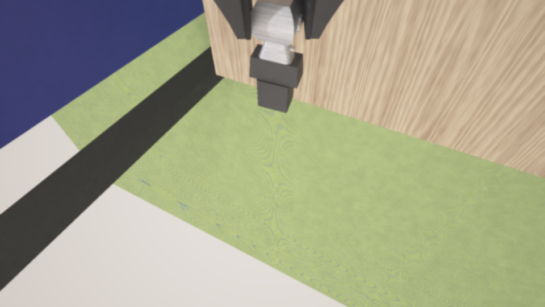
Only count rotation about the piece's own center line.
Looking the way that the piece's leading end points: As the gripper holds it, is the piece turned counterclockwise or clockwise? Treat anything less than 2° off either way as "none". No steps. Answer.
Clockwise

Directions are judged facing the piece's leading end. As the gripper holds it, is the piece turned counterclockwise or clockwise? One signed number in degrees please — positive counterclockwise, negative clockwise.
18
